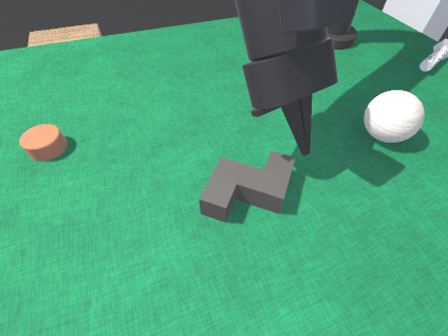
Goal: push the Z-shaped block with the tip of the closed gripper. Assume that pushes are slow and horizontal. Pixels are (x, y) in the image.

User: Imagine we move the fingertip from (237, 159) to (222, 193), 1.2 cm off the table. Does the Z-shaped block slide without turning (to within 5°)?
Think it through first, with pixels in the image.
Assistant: In the image, it goes mostly down.
The center of mass is at (249, 184).
The push's line passes left of the center of mass.
Pushing down, left of the center of mass, turns it counterclockwise.
Answer: No
